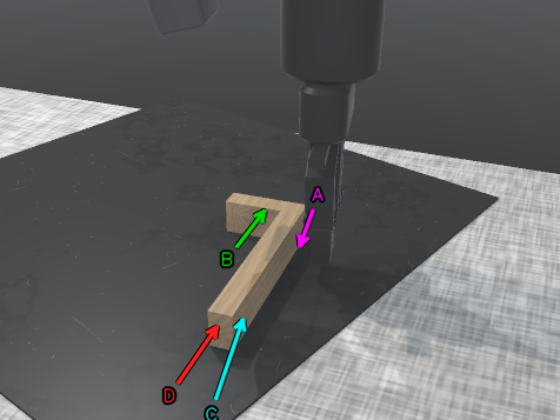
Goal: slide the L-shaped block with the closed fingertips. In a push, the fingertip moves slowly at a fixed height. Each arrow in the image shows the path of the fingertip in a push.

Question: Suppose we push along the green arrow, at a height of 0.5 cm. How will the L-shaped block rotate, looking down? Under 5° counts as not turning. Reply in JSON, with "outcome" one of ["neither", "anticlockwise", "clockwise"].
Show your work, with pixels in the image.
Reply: The push goes from (236, 246) to (264, 211).
In the image, it goes mostly up.
The center of mass is at (261, 254). Projected to the push's height, it's at (261, 264).
The push's line passes left of the center of mass.
Pushing up, left of the center of mass, turns it clockwise.
Answer: {"outcome": "clockwise"}
